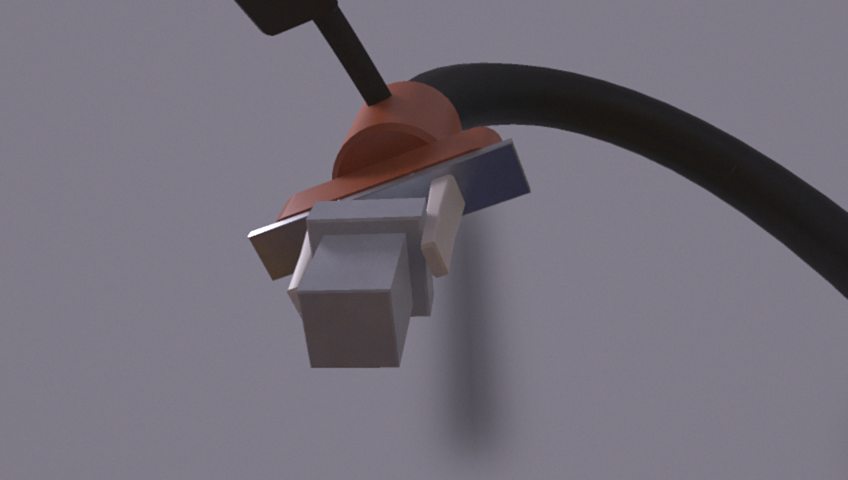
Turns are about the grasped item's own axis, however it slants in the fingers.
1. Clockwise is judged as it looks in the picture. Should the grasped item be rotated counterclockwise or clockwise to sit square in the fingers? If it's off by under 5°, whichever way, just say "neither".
counterclockwise
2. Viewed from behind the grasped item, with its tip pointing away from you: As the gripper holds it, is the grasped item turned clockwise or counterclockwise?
counterclockwise
